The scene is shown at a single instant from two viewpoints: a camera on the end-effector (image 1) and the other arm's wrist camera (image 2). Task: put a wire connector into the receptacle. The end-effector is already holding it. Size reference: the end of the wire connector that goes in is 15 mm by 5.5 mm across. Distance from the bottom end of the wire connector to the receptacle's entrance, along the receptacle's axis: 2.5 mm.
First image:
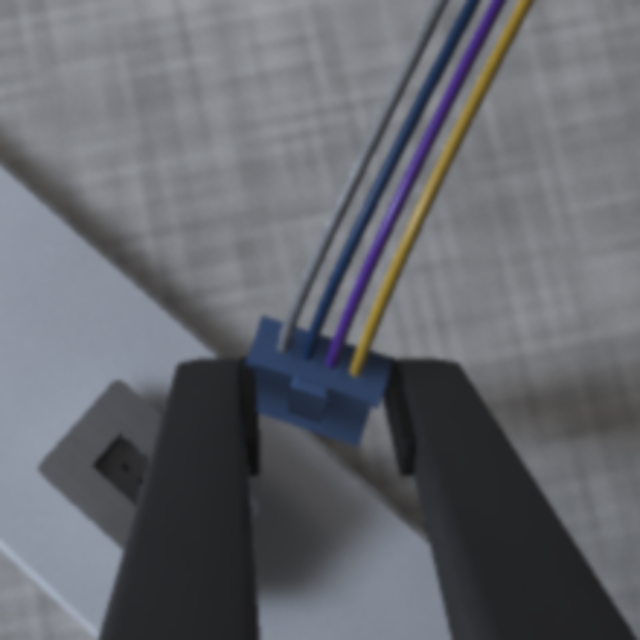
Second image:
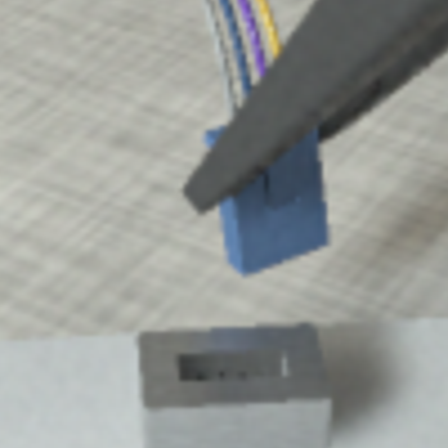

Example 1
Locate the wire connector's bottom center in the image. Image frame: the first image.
(309, 410)

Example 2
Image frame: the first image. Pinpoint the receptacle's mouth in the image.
(148, 487)

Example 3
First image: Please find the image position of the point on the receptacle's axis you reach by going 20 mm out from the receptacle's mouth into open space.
(142, 480)

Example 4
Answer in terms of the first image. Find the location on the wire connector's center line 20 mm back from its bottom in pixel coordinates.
(318, 365)

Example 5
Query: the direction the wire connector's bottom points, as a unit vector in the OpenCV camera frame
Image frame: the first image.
[0.02, 0.37, 0.93]

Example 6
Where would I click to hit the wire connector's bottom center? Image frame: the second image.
(278, 254)

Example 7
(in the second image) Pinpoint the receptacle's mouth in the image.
(232, 364)

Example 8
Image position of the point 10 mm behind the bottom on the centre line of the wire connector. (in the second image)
(271, 197)

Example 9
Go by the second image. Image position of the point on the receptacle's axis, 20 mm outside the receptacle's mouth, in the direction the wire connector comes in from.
(234, 249)

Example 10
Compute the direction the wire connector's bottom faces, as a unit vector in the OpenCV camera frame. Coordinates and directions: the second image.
[0.13, 0.90, 0.42]

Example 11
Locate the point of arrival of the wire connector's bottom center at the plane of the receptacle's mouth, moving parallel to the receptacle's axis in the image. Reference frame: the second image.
(278, 268)

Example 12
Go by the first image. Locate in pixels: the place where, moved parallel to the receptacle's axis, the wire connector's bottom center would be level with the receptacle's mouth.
(308, 412)

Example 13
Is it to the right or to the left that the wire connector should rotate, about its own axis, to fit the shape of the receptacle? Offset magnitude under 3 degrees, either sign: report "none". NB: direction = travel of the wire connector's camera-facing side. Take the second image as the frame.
Left

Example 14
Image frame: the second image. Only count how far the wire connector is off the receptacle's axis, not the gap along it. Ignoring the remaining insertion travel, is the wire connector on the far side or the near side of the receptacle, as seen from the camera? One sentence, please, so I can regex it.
It is on the far side.

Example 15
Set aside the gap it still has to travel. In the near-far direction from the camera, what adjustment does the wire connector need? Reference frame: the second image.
Move it nearer the camera.

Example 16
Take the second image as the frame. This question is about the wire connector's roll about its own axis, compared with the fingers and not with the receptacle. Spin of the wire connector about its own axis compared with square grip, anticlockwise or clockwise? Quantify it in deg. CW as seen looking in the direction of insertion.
Clockwise, 19 degrees

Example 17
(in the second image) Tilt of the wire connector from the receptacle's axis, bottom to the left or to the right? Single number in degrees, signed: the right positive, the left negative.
8

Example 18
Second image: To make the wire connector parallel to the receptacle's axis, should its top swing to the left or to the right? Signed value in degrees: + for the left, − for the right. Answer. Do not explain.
-8

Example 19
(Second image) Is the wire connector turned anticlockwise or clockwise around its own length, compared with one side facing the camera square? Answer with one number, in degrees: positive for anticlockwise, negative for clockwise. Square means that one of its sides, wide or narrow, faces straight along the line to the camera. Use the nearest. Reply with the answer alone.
26

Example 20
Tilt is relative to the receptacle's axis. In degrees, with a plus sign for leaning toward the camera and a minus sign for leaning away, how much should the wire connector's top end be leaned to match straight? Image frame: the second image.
+6°

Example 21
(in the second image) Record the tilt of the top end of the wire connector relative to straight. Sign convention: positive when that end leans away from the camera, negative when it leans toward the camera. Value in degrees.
6°
